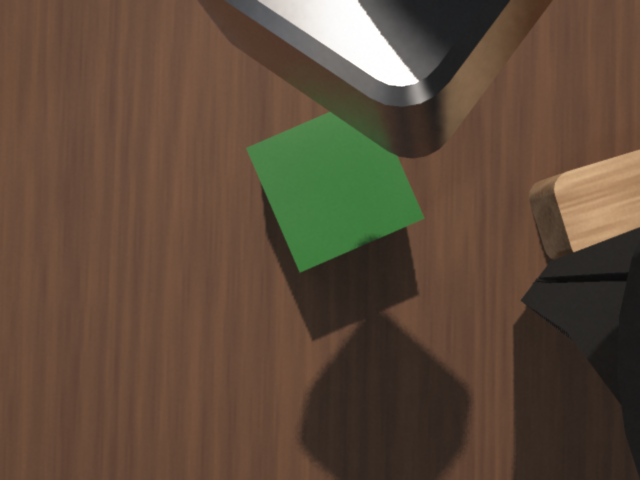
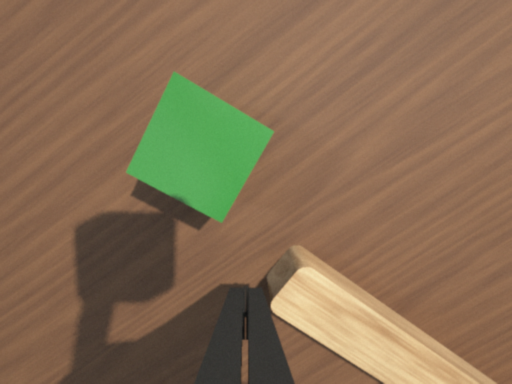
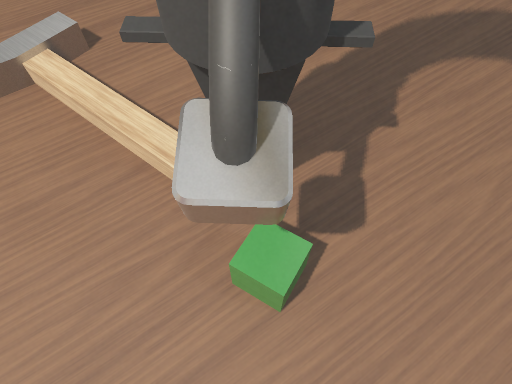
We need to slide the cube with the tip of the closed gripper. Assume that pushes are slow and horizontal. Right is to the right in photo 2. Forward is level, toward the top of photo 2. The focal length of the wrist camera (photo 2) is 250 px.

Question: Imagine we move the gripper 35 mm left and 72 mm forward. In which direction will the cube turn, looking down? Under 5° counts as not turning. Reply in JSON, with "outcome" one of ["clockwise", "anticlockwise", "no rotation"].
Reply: {"outcome": "clockwise"}

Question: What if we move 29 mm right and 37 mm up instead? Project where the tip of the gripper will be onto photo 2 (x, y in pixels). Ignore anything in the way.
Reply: (329, 366)

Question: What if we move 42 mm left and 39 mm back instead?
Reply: (164, 368)
